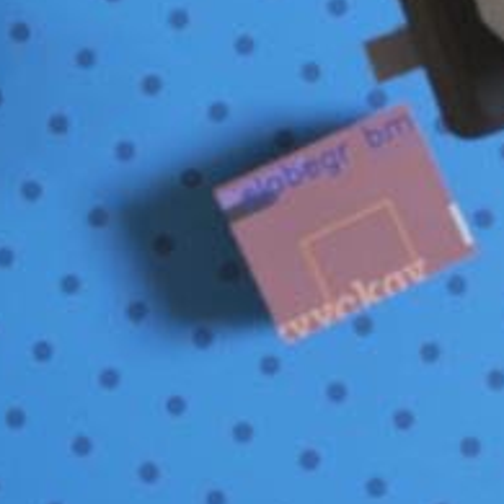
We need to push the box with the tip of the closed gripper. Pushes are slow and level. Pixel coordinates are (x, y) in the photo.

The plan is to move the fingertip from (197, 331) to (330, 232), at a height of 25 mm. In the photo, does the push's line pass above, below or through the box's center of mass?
Through it

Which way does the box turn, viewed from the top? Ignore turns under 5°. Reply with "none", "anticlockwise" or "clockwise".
none
